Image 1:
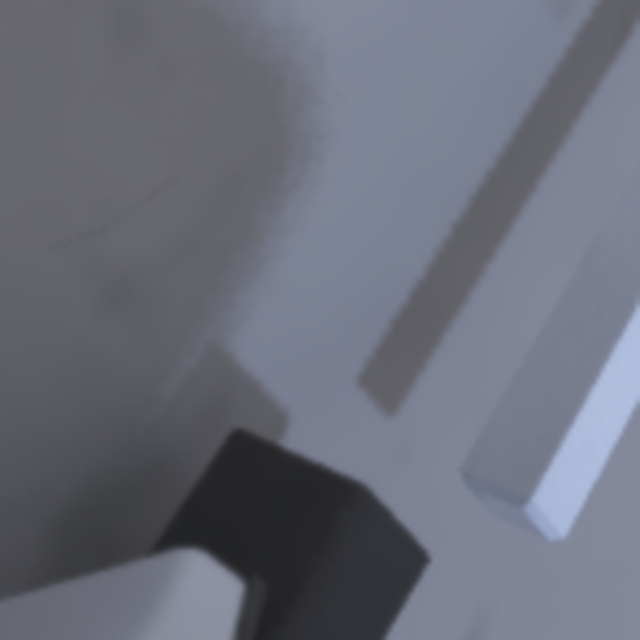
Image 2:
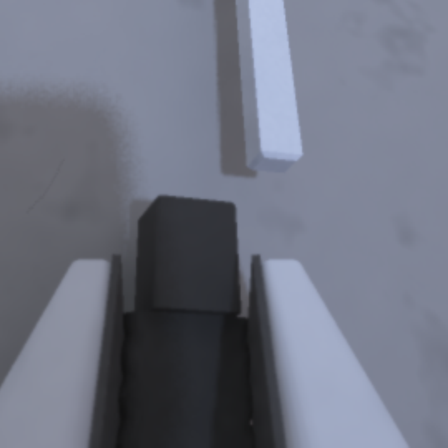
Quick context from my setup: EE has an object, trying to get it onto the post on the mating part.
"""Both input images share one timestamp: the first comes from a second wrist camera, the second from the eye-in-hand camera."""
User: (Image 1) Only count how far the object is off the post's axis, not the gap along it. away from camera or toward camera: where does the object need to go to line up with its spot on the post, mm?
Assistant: away from camera, 6.3 mm
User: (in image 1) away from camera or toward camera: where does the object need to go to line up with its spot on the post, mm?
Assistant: away from camera, 6.3 mm
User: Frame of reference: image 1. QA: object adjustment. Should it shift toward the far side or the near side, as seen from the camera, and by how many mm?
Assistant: Far side, 6.3 mm
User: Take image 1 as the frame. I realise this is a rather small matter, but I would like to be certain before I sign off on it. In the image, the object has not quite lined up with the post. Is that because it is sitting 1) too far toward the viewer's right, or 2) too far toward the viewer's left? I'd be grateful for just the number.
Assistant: 2
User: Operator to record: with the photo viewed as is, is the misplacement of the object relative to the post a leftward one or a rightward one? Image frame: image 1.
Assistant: Leftward
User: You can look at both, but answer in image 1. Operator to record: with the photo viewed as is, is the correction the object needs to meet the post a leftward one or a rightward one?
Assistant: Rightward
